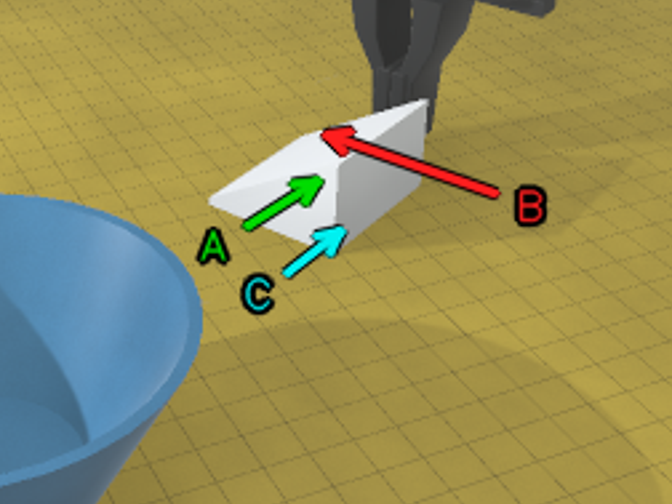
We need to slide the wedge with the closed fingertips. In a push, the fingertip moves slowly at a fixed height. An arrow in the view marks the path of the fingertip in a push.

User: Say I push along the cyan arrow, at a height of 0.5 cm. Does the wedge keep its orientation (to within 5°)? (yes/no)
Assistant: no
